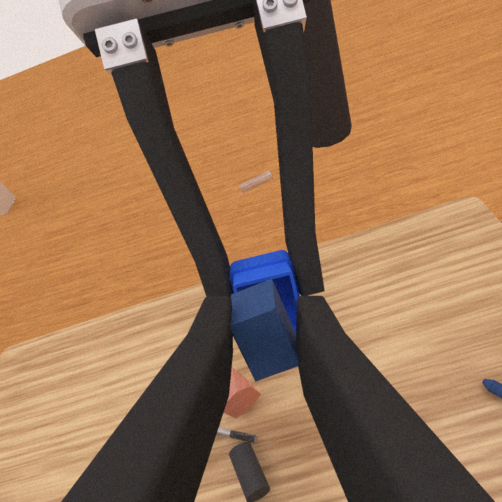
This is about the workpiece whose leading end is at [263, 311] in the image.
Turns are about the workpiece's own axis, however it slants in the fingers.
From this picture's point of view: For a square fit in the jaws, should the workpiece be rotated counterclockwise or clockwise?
clockwise
